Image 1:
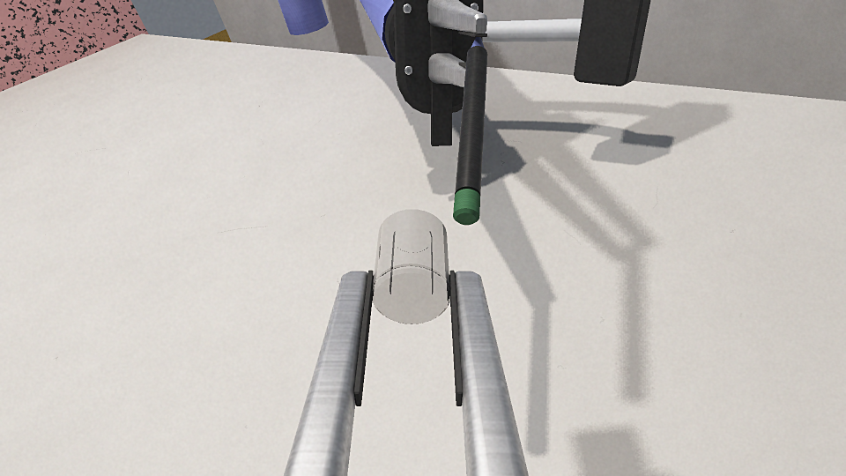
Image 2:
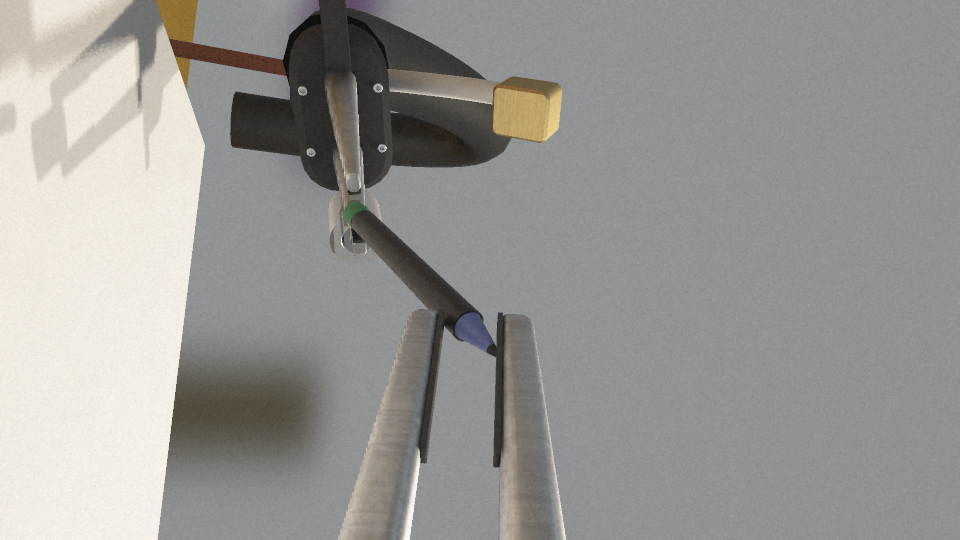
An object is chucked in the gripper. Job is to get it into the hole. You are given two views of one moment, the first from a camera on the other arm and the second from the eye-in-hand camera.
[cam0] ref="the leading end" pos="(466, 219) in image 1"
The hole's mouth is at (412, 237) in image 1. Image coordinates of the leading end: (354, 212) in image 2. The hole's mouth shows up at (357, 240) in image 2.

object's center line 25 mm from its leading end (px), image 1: (470, 159)
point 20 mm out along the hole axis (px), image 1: (413, 197)
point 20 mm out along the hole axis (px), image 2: (361, 269)
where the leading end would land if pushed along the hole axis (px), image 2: (352, 200)
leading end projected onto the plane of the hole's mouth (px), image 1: (468, 238)
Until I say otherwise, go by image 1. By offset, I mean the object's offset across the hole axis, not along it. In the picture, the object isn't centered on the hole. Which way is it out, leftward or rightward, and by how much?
Rightward, 15.9 mm
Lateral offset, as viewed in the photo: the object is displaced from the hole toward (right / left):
Right
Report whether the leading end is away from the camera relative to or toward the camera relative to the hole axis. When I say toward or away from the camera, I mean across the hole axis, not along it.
away
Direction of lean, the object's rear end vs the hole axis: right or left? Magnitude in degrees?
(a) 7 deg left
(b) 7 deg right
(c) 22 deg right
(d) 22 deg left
b
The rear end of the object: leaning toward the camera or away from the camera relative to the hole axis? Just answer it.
toward
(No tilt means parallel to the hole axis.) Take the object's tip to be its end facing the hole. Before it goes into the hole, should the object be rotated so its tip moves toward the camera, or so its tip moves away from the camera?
It should be rotated so its tip moves toward the camera.
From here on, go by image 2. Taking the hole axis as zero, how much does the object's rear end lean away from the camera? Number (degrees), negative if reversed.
-6
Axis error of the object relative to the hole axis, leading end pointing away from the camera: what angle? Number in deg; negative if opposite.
+6
